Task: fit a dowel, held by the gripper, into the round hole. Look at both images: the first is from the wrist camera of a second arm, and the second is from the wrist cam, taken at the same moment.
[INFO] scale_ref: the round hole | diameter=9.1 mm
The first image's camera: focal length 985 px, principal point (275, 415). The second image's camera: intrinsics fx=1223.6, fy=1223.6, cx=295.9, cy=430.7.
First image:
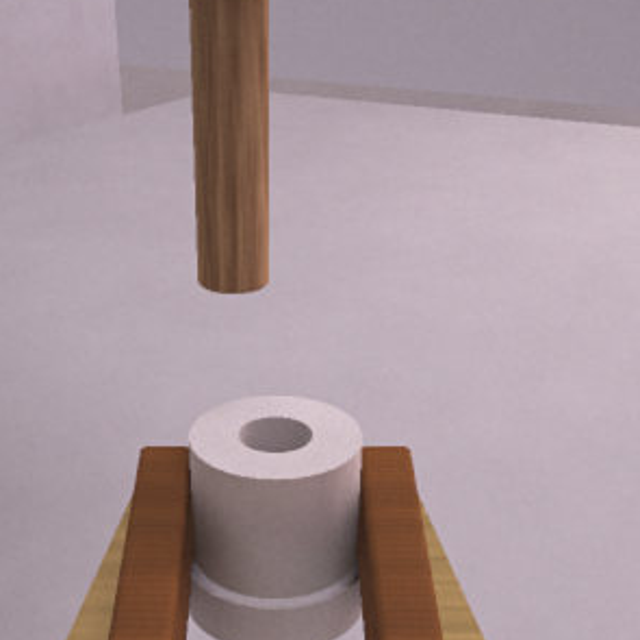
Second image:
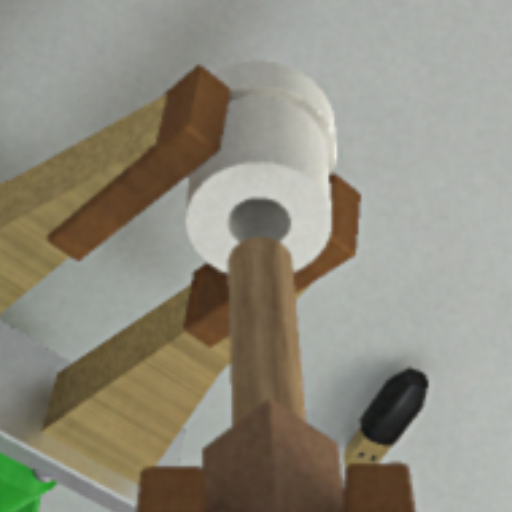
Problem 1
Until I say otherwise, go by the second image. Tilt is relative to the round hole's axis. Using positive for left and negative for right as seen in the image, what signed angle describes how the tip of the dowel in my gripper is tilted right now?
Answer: 2°
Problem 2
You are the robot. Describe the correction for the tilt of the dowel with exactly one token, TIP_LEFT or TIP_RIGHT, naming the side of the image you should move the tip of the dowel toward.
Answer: TIP_RIGHT
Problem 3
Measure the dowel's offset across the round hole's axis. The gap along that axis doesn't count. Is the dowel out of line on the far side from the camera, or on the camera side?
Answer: On the camera side, 7 mm.
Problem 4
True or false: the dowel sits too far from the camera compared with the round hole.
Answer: False
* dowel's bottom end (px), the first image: (233, 283)
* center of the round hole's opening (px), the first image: (275, 434)
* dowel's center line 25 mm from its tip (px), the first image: (230, 58)
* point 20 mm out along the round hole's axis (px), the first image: (275, 276)
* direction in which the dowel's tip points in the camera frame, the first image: [0.00, 0.90, 0.43]
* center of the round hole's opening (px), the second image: (259, 223)
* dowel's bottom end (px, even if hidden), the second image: (259, 261)
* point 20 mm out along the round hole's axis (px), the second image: (260, 316)
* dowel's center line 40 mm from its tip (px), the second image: (273, 492)
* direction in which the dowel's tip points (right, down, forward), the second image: [-0.06, -0.72, 0.69]
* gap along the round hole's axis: 17 mm
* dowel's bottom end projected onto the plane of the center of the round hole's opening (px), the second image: (259, 181)
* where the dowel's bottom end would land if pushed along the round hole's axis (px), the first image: (236, 414)
